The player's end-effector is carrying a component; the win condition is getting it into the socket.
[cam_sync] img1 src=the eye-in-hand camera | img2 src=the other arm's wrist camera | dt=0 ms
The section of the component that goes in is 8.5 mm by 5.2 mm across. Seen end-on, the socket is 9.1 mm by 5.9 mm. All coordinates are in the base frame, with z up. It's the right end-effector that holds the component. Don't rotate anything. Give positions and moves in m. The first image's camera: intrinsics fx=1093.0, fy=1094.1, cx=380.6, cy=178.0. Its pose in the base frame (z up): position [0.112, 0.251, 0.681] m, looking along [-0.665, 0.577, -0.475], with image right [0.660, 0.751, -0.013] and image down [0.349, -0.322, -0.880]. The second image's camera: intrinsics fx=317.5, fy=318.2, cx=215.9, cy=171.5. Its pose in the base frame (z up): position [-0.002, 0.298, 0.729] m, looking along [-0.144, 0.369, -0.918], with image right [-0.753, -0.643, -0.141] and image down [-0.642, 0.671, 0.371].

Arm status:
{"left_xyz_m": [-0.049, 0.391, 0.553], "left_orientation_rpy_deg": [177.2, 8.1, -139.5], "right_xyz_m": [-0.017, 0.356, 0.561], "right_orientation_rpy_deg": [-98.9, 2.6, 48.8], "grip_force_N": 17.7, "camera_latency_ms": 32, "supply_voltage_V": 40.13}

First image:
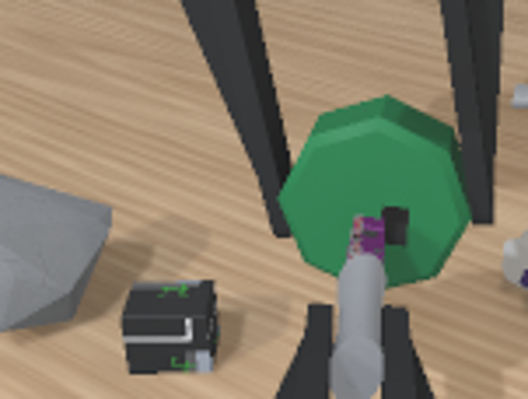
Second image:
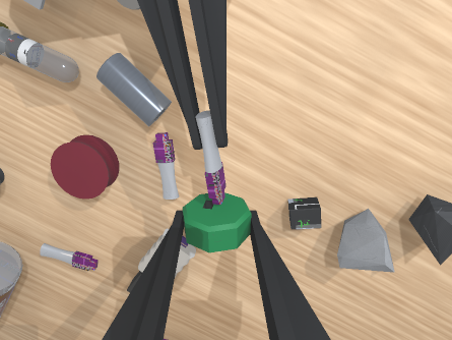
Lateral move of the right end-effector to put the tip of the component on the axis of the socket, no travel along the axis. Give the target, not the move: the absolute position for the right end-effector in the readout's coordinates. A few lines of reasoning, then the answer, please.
Now at [-0.017, 0.356, 0.561]
Move by [0.005, 0.004, 0.001]
x: -0.017 + 0.005 = -0.012
y: 0.356 + 0.004 = 0.360
z: 0.561 + 0.001 = 0.562
=> [-0.012, 0.360, 0.562]

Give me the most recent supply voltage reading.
40.13 V

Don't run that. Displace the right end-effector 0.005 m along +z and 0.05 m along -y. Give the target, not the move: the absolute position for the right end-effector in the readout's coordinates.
[-0.017, 0.306, 0.566]
